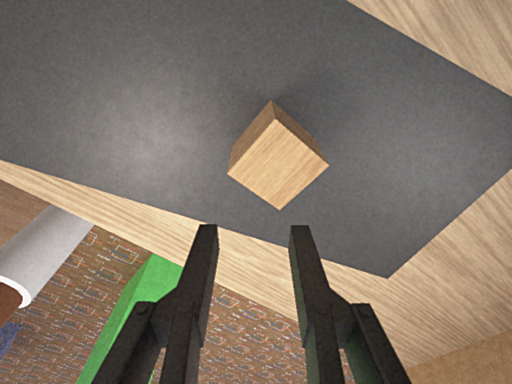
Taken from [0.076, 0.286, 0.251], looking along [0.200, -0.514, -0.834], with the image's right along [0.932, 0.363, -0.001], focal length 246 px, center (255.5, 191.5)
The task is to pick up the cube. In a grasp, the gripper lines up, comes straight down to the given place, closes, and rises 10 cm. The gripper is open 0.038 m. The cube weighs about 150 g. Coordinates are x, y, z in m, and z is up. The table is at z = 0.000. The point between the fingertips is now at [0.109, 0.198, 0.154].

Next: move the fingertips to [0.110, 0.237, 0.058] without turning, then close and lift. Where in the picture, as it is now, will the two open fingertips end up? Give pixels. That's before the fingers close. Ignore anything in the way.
[249, 118] and [298, 118]

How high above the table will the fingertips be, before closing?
0.058 m

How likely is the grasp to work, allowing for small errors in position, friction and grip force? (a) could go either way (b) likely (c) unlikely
c
